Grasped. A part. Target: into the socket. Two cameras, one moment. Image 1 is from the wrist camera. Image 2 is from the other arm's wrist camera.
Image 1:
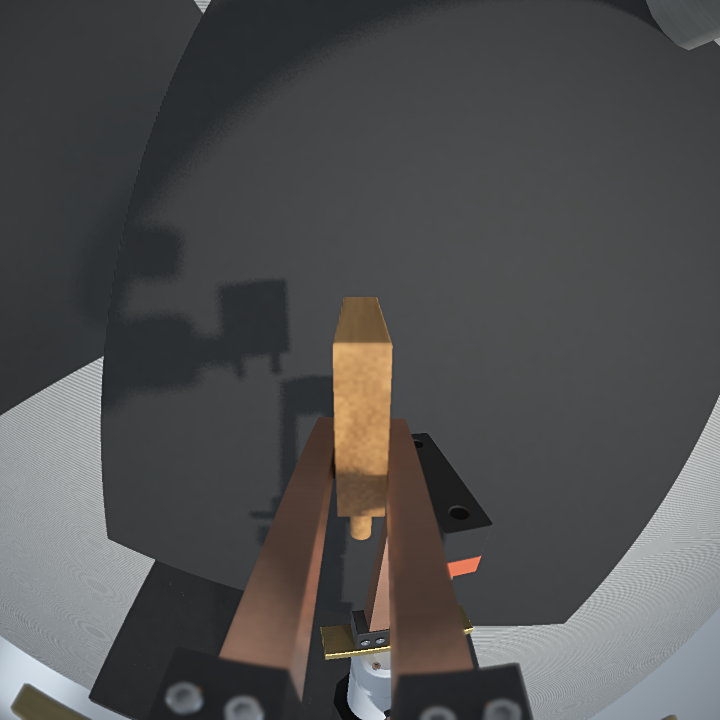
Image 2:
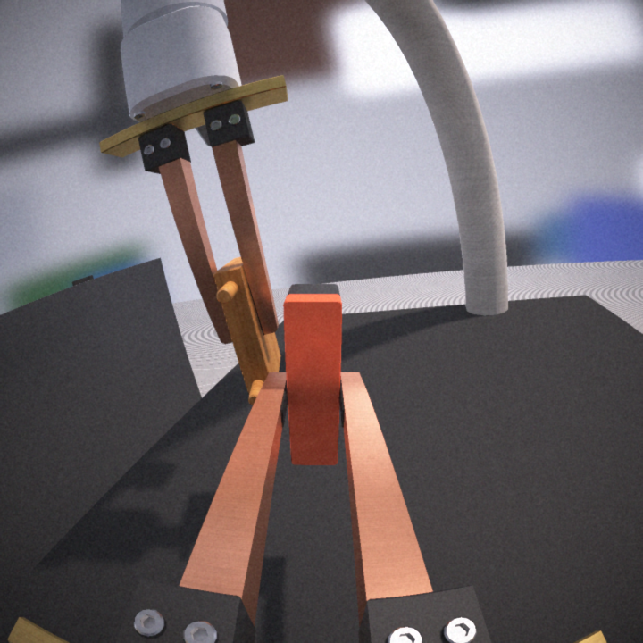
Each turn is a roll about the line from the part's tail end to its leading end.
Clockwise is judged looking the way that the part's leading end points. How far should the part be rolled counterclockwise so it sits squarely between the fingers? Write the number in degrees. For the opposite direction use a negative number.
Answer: -2
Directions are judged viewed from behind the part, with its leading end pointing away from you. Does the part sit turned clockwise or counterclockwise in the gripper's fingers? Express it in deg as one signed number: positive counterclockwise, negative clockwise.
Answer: 2
